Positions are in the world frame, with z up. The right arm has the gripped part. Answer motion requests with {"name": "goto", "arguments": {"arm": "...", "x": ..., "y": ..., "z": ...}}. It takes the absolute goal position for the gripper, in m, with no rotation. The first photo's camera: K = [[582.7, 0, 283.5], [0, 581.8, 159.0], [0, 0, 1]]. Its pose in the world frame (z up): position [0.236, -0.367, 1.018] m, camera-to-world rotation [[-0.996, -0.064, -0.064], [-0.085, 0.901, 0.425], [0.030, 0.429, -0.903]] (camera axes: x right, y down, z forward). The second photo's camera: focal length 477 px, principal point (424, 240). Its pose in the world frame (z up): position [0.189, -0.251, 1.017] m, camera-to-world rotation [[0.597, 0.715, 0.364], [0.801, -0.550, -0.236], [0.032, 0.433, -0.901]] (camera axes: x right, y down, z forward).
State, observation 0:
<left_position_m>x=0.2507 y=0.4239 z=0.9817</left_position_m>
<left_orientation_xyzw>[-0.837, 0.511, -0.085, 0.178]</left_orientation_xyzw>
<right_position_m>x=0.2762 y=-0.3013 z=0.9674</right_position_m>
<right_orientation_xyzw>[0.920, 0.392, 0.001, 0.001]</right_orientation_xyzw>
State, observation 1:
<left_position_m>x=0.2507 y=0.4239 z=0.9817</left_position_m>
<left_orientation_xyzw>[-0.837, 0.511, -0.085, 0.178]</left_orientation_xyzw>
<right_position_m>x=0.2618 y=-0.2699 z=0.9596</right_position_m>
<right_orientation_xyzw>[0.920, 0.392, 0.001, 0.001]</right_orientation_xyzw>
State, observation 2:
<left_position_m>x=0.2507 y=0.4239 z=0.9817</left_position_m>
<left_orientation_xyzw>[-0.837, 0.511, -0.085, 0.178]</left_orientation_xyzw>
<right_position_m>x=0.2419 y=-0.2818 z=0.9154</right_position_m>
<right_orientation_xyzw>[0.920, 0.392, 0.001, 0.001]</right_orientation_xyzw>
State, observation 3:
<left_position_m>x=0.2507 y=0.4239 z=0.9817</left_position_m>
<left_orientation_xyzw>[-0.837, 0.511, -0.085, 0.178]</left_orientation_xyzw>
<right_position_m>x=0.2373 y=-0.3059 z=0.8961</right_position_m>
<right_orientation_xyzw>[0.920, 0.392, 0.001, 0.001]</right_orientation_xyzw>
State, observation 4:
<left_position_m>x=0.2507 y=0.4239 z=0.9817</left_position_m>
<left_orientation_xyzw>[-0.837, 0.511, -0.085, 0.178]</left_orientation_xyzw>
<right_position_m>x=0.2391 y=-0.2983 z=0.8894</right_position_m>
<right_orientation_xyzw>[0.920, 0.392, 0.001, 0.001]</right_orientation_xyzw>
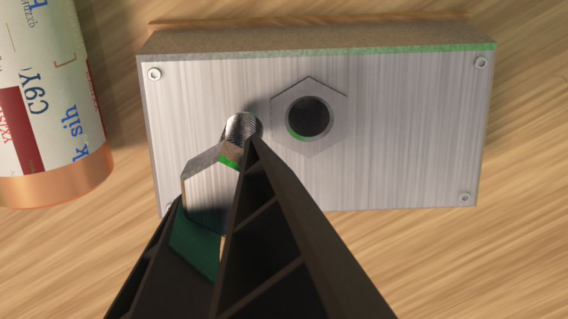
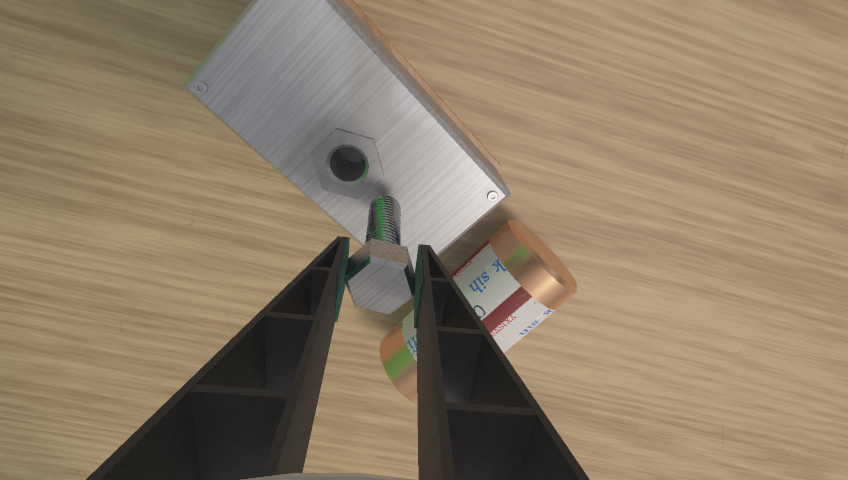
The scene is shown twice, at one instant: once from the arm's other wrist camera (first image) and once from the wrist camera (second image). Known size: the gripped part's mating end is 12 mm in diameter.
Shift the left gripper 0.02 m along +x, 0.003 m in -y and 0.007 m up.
{"name": "goto", "arguments": {"arm": "left", "x": 0.2707, "y": 0.4209, "z": 0.9887}}
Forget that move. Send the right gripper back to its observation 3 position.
{"name": "goto", "arguments": {"arm": "right", "x": 0.2373, "y": -0.3059, "z": 0.8961}}
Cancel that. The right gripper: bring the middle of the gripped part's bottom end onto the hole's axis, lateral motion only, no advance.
{"name": "goto", "arguments": {"arm": "right", "x": 0.2189, "y": -0.3005, "z": 0.8894}}
